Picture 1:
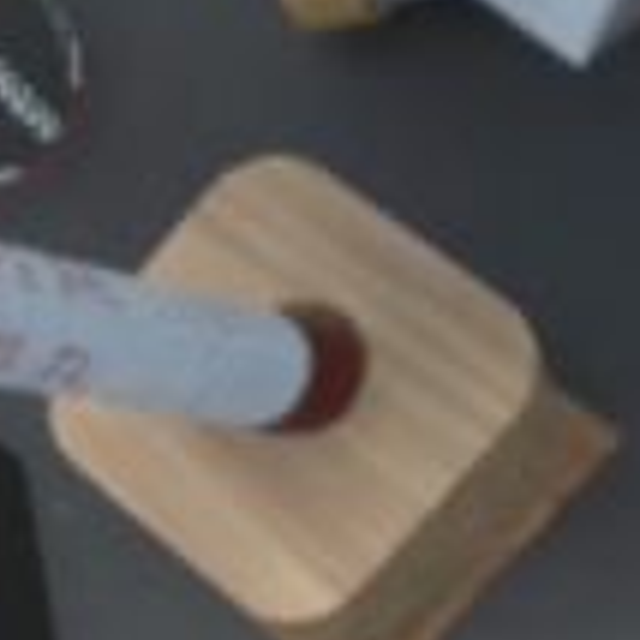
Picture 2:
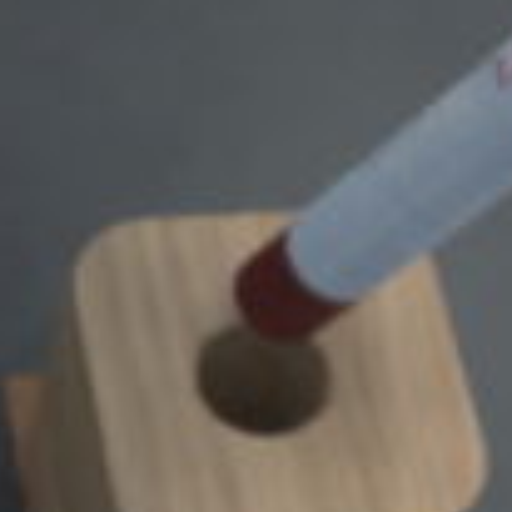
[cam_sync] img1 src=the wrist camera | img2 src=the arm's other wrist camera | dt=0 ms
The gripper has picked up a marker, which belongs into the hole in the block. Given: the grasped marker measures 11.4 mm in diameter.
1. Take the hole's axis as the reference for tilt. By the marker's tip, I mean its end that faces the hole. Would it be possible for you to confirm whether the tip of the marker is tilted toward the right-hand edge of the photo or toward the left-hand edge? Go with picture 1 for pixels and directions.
It is tilted toward the right-hand edge.
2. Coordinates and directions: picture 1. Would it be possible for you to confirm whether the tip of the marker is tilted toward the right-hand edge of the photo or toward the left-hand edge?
It is tilted toward the right-hand edge.
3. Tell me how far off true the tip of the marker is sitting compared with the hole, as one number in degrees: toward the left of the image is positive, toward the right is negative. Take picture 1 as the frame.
-15°
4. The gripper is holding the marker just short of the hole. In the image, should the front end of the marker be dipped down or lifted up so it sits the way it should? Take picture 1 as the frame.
down
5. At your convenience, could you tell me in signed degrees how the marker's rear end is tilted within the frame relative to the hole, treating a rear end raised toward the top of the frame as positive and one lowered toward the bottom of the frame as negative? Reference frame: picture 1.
-6°
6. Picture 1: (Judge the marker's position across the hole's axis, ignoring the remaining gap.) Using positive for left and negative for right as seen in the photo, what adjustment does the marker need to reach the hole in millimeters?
+3 mm
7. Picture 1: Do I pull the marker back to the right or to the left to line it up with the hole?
left
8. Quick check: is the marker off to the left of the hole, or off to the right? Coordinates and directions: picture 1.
It's off to the right.
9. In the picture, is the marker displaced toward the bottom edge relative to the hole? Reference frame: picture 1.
Yes
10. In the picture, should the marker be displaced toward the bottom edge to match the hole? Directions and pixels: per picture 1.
No
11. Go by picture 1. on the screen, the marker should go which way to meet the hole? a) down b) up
b
